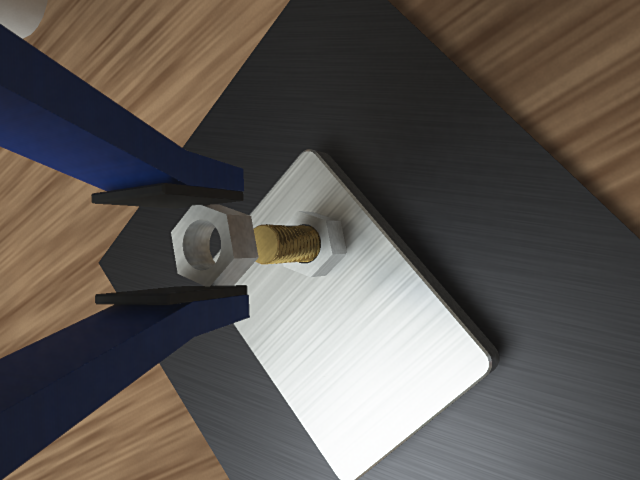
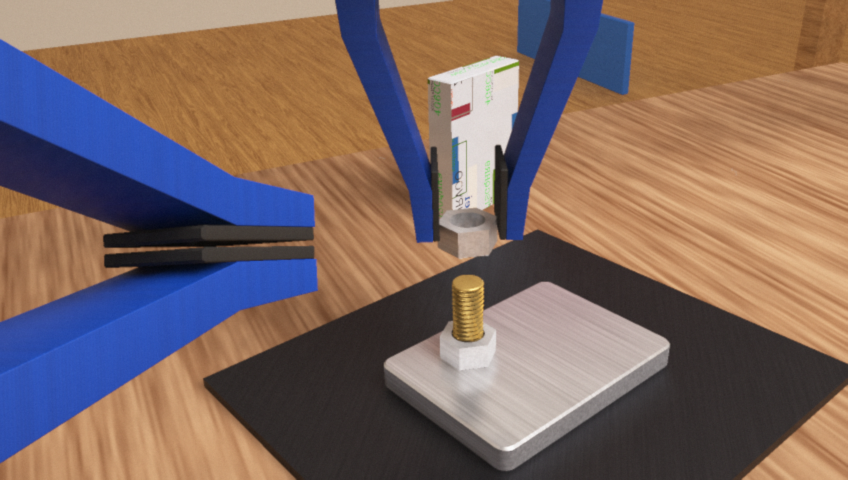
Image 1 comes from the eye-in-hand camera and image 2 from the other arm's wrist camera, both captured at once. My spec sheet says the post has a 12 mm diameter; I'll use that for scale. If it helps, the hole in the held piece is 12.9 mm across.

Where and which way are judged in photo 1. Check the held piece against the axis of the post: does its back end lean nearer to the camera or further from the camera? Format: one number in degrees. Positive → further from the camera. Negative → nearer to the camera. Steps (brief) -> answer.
Leading end at (227, 244)
10 mm back along its center line: (201, 244)
If it were straight, that would be at (201, 245)
The difference has a component of 0.0 px further from the camera
At about 2.97 px/mm, that's 0.0 / 2.97 = 0.0 mm
Its back end leans asin(0.0 / 10) = 0° that way
Answer: 0
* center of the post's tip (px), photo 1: (262, 244)
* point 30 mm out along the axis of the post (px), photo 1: (189, 245)
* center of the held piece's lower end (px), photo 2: (467, 245)
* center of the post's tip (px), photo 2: (467, 281)
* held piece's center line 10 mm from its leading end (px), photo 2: (467, 220)
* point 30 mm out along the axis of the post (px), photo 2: (467, 208)
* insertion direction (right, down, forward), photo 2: [0.03, 0.89, 0.45]
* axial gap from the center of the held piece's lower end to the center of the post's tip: 15.4 mm
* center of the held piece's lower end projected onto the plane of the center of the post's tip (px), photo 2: (467, 281)
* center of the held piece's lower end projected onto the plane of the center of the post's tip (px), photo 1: (262, 244)
